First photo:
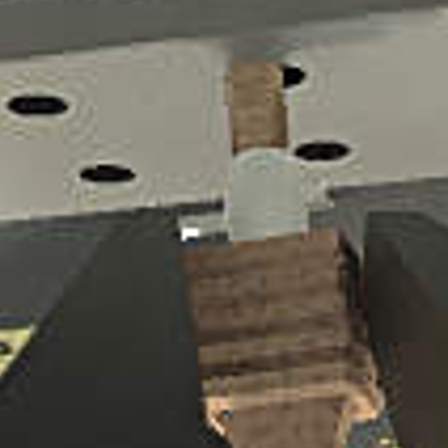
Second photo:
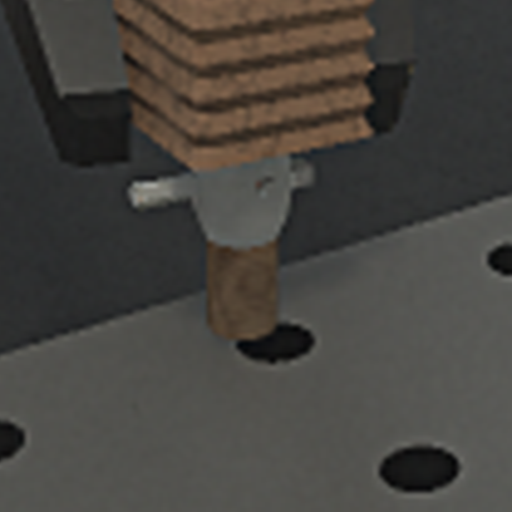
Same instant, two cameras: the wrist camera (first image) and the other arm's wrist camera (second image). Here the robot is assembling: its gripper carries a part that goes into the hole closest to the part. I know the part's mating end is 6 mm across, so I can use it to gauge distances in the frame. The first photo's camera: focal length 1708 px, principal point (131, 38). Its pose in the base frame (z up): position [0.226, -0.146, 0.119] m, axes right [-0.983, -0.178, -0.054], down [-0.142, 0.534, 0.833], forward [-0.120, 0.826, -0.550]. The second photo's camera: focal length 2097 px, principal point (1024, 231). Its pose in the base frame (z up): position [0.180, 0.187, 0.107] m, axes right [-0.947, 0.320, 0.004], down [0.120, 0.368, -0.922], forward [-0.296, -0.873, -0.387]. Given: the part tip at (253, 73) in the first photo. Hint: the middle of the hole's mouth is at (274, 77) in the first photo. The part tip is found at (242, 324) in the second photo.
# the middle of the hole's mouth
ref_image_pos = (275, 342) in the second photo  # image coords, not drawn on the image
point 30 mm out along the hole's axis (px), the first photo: (284, 361)
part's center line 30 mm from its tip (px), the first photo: (280, 358)
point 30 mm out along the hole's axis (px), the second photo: (259, 45)
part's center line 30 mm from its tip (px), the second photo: (240, 19)
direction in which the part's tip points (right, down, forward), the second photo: [-0.15, 0.89, 0.43]
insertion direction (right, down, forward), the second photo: [-0.13, 0.86, 0.49]
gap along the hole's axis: 1 mm
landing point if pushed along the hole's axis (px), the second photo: (243, 331)
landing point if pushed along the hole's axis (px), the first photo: (253, 67)
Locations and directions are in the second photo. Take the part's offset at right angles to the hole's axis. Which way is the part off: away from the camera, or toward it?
away
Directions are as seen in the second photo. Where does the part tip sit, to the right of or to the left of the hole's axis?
left
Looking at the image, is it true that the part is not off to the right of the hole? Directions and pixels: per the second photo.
Yes
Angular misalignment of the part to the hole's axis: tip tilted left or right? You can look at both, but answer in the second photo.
left
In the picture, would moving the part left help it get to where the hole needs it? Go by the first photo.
No
